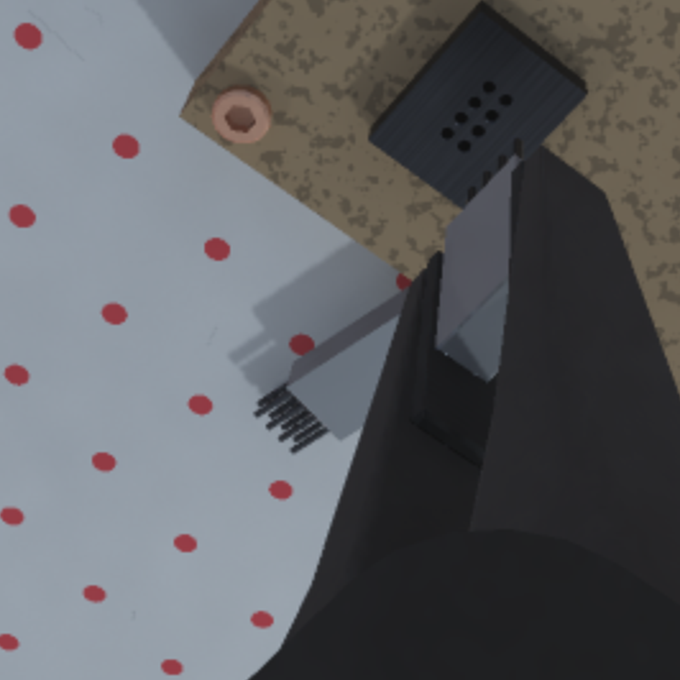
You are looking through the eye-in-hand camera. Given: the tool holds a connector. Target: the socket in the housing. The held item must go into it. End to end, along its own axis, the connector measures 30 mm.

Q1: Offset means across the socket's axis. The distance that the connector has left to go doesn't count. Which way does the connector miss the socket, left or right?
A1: right
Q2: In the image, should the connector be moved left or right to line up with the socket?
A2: Left
